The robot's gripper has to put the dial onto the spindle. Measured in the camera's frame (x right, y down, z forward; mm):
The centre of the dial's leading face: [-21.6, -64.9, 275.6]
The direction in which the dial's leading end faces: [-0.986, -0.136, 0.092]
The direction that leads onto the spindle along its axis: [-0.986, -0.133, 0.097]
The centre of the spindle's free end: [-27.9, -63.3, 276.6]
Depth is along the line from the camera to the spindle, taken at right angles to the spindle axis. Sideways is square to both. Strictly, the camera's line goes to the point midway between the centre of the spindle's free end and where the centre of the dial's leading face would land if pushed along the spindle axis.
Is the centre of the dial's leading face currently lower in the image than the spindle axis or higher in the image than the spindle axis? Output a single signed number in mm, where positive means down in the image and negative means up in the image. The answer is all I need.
-2.5
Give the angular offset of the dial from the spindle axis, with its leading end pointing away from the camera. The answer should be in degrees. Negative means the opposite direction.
-0.2
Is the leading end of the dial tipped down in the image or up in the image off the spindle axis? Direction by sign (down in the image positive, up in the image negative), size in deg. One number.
-0.2
